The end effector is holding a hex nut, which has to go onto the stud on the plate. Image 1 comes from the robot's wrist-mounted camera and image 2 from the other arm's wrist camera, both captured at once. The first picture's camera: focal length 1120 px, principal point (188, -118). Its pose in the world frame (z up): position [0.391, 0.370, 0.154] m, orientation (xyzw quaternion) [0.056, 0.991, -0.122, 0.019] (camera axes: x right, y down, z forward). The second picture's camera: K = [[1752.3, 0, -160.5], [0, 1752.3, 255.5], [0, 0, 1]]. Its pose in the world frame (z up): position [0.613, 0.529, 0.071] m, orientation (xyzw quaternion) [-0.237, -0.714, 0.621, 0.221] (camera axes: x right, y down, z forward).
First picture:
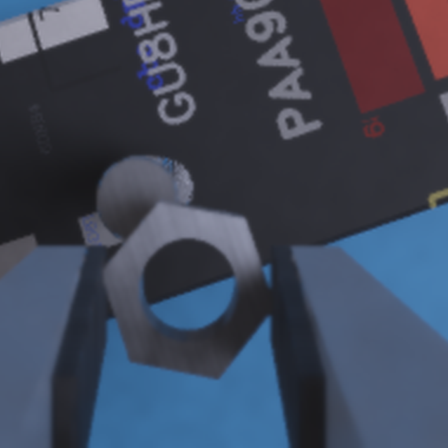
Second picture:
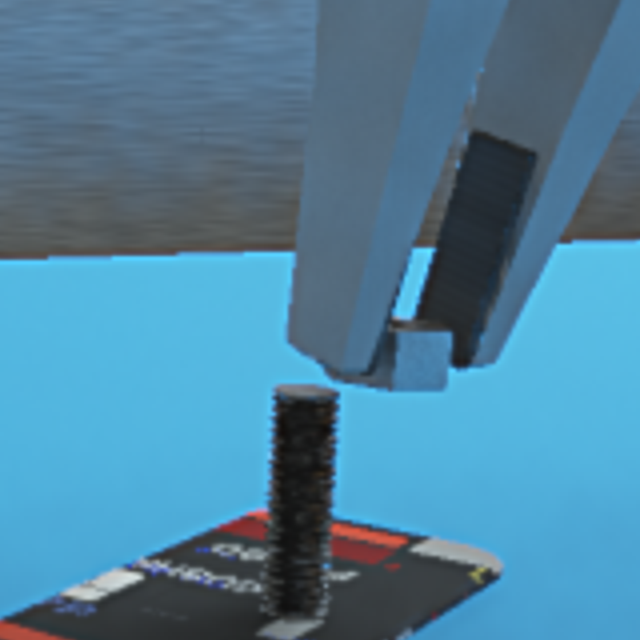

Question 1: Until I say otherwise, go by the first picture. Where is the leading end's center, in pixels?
(188, 280)

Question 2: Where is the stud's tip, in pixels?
(137, 199)

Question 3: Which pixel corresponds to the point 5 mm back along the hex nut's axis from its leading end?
(188, 285)

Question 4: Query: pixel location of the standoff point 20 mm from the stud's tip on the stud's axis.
(117, 206)

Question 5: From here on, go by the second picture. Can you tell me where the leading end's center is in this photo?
(382, 380)

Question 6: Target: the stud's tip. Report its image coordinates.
(306, 389)

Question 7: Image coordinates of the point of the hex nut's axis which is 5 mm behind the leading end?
(385, 346)

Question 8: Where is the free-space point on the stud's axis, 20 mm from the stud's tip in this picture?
(314, 253)

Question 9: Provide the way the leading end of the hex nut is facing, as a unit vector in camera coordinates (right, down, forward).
[-0.07, 0.99, 0.11]

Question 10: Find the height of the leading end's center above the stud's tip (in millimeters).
2.4

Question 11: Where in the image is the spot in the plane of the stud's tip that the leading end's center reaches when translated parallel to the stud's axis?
(381, 397)

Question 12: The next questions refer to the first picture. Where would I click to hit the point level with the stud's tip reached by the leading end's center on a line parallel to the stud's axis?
(189, 278)

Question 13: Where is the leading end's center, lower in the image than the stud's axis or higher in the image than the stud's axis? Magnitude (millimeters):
8.6 mm lower

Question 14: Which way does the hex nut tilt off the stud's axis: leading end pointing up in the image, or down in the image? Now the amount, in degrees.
0 degrees

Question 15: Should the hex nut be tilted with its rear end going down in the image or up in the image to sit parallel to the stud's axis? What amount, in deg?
0 degrees

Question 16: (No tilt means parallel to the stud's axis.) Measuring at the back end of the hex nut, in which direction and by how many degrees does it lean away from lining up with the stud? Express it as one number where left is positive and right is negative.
-3°

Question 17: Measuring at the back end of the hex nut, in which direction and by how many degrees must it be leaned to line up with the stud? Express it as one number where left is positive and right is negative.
+3°
